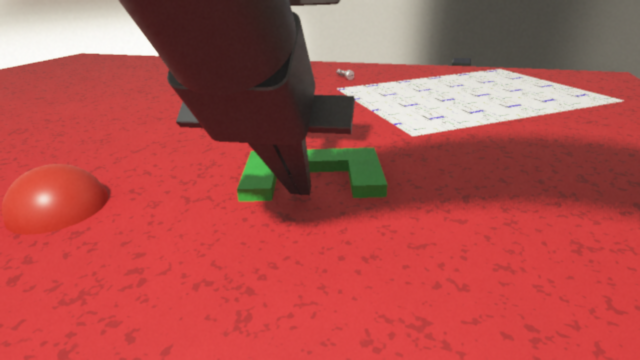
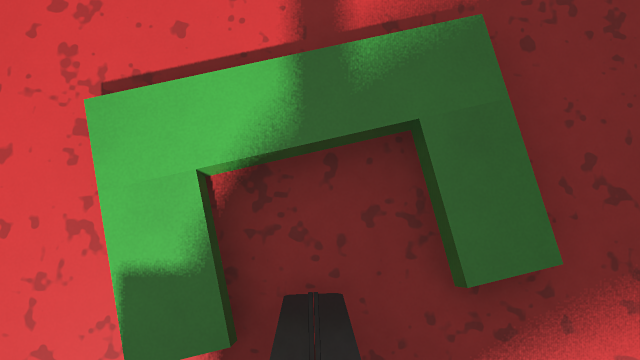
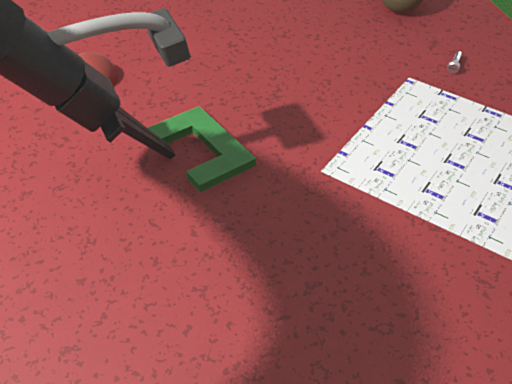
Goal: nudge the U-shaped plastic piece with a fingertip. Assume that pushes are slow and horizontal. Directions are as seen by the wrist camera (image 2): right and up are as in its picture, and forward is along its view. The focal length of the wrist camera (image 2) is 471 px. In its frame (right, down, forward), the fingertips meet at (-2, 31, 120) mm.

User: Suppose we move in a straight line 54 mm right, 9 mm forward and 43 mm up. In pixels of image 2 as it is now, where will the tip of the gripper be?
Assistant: (510, 136)

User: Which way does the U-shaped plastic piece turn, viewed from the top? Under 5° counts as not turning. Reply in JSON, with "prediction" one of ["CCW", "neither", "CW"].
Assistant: {"prediction": "CCW"}

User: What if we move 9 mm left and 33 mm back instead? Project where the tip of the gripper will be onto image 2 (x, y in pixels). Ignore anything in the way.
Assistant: (264, 349)
